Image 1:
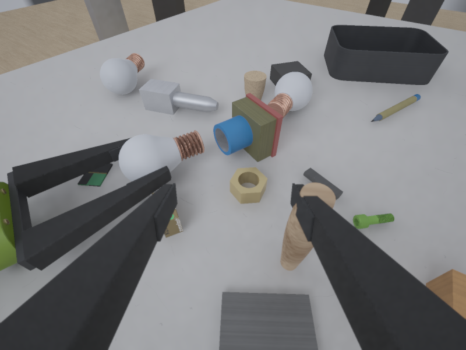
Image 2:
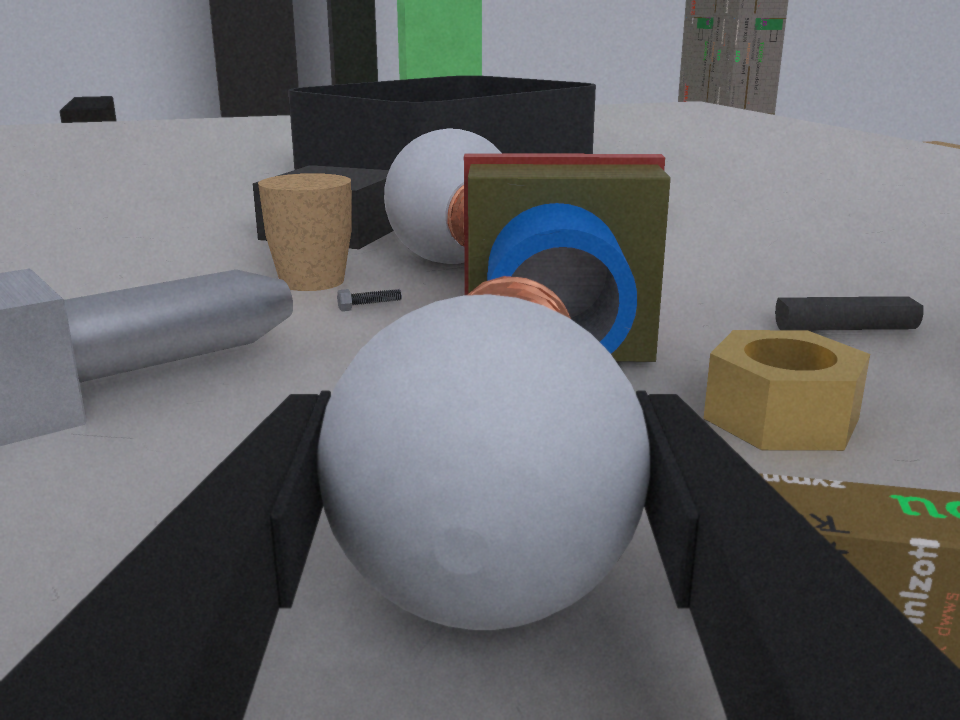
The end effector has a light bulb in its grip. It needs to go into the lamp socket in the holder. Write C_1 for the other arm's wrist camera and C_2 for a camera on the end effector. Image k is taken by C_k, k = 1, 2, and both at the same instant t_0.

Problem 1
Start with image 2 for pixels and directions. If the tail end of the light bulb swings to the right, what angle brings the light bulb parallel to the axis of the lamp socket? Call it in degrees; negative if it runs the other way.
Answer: 5
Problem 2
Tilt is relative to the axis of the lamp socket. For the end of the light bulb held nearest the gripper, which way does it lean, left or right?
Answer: left
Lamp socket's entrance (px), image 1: (221, 140)
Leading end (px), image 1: (199, 141)
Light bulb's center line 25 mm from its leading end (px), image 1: (177, 149)
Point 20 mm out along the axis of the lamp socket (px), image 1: (205, 147)
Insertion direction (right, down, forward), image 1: [0.83, -0.42, 0.37]
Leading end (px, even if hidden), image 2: (513, 332)
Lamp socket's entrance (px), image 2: (561, 303)
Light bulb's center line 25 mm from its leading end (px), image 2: (502, 378)
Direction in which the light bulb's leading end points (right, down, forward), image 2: [0.12, -0.37, 0.92]
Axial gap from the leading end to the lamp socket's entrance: 2.03 cm
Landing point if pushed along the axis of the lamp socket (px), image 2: (512, 302)
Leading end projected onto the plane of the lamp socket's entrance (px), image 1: (216, 134)
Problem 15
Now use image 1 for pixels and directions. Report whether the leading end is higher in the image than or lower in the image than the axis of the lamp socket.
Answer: Higher
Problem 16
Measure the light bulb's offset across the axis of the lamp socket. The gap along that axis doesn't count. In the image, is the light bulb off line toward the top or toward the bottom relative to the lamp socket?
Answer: Toward the top
